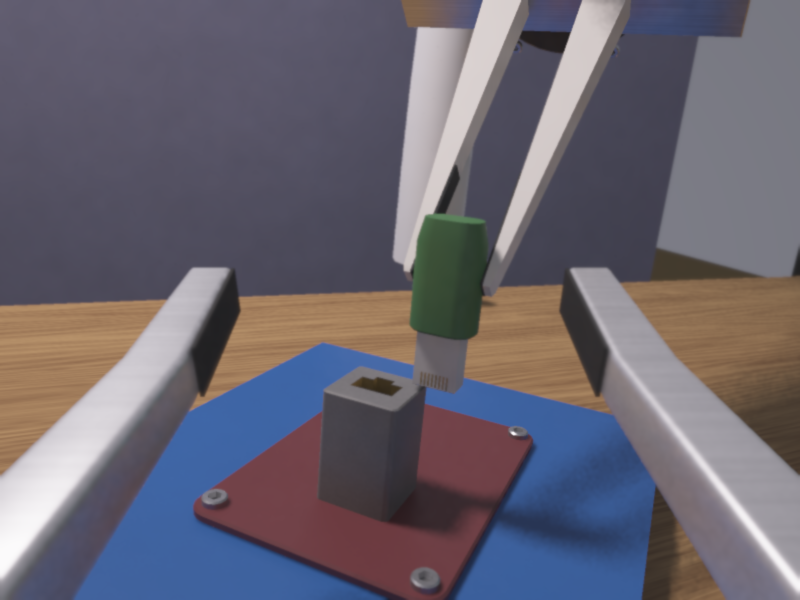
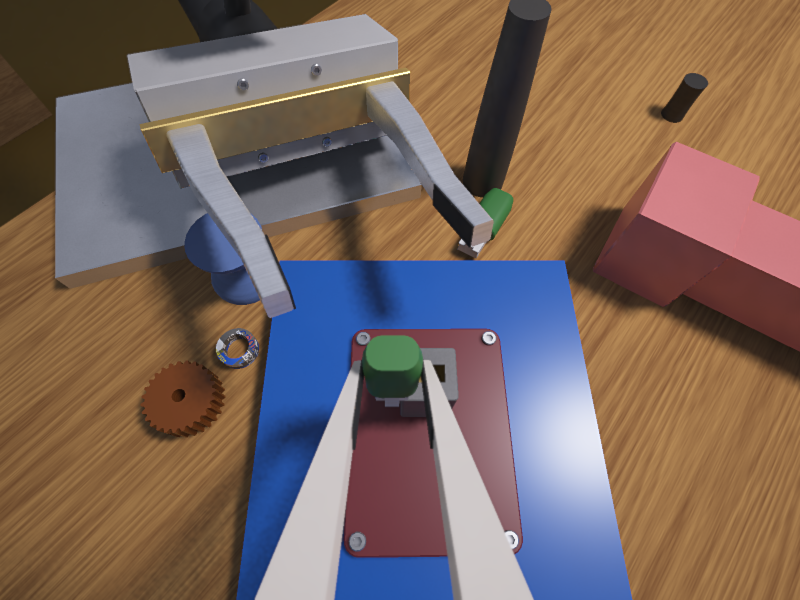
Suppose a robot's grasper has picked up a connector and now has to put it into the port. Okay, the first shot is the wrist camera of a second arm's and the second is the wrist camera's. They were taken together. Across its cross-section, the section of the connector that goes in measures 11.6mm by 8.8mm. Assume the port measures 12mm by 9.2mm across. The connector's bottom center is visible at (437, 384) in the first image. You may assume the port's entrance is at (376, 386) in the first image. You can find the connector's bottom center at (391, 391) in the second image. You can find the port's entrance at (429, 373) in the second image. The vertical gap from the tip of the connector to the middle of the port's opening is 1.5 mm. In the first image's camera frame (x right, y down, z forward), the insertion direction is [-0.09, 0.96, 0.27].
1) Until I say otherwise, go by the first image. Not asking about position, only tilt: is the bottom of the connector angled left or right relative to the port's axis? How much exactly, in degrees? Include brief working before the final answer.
Bottom at (437, 384)
30 mm back along its center line: (449, 272)
If it were straight, that would be at (450, 272)
The difference has a component of 0.9 px left
At about 4.05 px/mm, that's 0.9 / 4.05 = 0.2 mm
Its top leans asin(0.2 / 30) = 0° that way
Final answer: 0 degrees
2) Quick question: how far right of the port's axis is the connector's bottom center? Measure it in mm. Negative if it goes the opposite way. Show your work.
Bottom at (437, 384), port at (376, 386)
Gap along the axis ≈ 1.5 mm
Pushed straight in, it lands at (437, 390)
Its miss has a component of 60.4 px right
Scale that way ≈ 3.85 px/mm
Offset = 60.4 / 3.85 = 15.7 mm
Final answer: 15.7
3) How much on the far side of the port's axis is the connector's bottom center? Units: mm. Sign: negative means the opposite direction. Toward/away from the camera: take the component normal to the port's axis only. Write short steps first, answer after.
The first image: bottom at (437, 384), port at (376, 386)
The second image: bottom at (391, 391), port at (429, 373)
Let g be the gap along the axis, d the offset away from the first image's camera, and s the offset to the right in the first image
s ≈ 15.7 mm
In the first image it looks 1.6 mm out along the axis: 0.92 g + 0.4 d - 0.02 s = 1.6
In the second image it looks -9.9 mm out along the axis: 0.29 g - 0.75 d - 0.59 s = -9.9
Solving: g = 1.5 mm, d = 1.4 mm
Final answer: 1.4
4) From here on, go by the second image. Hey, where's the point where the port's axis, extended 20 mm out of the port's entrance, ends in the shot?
(433, 356)
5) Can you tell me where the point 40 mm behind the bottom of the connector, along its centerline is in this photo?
(392, 356)
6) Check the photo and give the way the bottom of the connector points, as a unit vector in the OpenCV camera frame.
[-0.02, 0.43, 0.90]
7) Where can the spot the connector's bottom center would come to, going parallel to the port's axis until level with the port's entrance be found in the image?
(391, 392)
